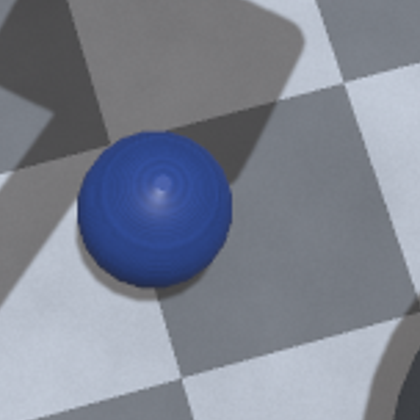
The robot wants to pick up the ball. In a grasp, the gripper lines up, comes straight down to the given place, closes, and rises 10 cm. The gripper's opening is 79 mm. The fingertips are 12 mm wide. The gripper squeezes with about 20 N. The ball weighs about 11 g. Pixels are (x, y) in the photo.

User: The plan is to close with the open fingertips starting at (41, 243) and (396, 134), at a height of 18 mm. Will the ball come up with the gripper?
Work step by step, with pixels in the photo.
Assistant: Way in: clear.
The fingers overlap it by 15 mm from their tips.
Width at the pads: 31 mm
Once gripped, the pads press on it about 10° from head-on.
Weight: about 11 g
Center of mass: (153, 211), 0 mm horizontally from the middle of where it's gripped
The pads can hold that.
Answer: Yes
